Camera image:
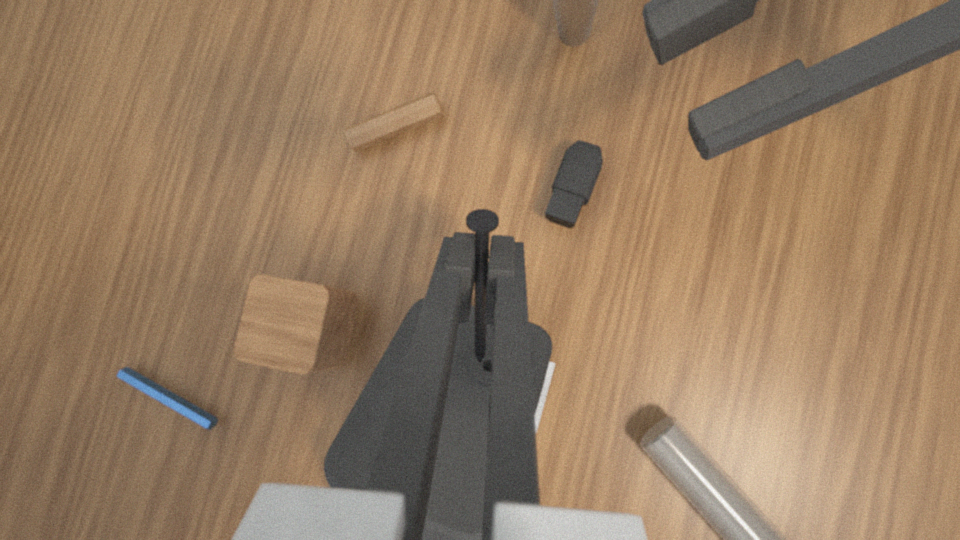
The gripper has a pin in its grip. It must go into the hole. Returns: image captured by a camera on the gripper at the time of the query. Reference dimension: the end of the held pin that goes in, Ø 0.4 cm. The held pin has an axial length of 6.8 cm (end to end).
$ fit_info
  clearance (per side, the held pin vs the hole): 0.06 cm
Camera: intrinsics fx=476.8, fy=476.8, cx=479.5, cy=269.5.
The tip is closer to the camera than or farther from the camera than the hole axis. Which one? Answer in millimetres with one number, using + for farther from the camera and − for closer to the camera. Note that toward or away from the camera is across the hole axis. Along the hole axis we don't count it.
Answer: -0.9
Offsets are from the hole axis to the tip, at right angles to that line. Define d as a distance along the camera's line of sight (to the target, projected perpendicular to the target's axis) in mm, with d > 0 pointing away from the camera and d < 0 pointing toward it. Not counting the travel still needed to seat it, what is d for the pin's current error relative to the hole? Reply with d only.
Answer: -0.9
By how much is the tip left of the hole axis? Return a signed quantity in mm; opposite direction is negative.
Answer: 3.6
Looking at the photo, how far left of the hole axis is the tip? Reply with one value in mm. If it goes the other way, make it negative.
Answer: 3.6
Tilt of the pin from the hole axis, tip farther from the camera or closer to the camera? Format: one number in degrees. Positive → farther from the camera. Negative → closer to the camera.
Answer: 0
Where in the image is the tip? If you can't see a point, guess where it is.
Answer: (479, 362)
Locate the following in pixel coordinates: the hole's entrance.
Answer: (489, 364)
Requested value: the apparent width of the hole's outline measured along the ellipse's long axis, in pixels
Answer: 14 px
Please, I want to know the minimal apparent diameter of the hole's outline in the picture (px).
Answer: 12 px
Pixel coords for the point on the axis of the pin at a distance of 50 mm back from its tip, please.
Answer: (481, 267)
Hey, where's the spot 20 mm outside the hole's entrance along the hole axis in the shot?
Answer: (492, 332)
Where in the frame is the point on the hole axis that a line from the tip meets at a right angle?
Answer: (489, 361)
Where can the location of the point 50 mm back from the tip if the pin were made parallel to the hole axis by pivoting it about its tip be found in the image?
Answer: (485, 267)
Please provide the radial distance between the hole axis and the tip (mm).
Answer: 3.7 mm
